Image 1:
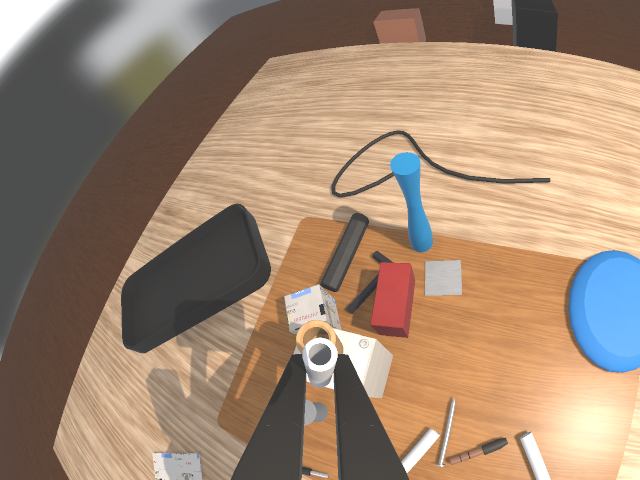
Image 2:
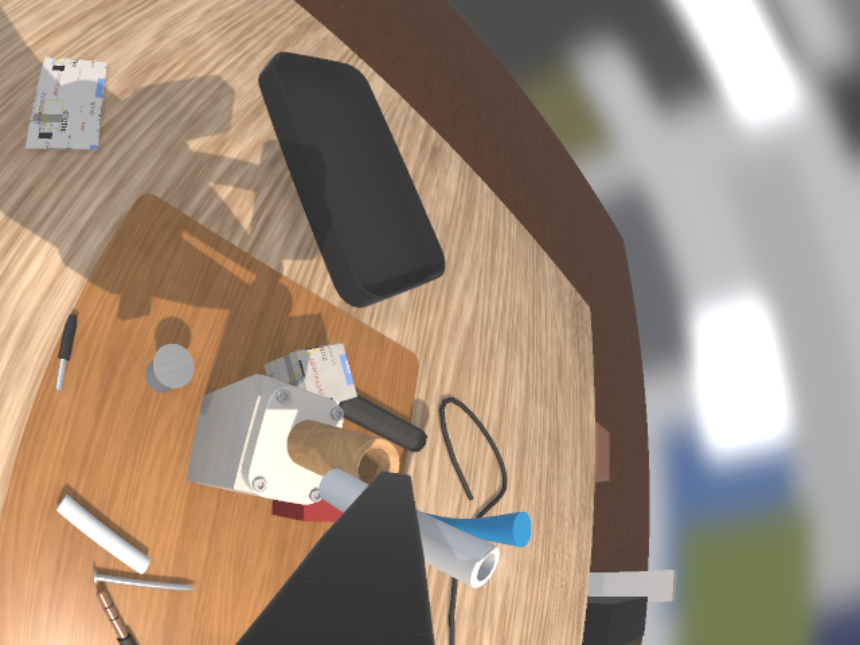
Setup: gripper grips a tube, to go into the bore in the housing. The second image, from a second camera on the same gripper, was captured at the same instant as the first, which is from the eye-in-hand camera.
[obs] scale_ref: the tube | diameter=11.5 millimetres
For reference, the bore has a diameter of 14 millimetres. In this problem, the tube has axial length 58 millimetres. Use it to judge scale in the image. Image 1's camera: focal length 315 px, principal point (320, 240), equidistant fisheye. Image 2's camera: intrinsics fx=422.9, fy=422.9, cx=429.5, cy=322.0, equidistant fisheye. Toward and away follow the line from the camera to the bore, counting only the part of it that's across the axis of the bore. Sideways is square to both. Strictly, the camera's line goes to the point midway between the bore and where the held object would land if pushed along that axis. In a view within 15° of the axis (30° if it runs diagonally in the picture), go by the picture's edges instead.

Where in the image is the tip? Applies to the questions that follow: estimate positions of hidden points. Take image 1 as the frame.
(319, 376)

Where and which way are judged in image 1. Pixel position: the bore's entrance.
(315, 339)

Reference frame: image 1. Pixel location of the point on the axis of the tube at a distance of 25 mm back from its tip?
(319, 369)

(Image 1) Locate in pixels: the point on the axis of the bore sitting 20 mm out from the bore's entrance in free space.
(308, 332)

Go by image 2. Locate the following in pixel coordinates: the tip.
(333, 485)

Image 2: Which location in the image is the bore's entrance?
(377, 467)

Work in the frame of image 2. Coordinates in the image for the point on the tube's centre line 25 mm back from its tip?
(388, 517)

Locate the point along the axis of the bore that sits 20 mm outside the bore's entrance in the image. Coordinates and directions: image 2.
(416, 480)

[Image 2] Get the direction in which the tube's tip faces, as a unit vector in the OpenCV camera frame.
[-0.75, -0.10, 0.65]

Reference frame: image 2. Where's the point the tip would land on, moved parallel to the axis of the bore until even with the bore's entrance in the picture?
(328, 482)

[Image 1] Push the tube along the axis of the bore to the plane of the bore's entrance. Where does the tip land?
(320, 376)

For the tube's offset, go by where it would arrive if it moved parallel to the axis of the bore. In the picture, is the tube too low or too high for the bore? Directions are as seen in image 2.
It's too low in the picture.

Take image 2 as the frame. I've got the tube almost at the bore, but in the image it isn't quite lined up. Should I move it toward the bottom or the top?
top

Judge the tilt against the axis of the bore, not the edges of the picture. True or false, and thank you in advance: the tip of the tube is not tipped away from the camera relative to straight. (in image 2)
True

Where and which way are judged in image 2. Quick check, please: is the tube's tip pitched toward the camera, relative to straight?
Yes

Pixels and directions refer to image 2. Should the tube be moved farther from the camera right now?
Yes

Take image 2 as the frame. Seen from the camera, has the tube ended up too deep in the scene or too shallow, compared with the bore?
Too shallow

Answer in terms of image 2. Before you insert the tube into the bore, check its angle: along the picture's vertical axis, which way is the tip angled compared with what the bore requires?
Up
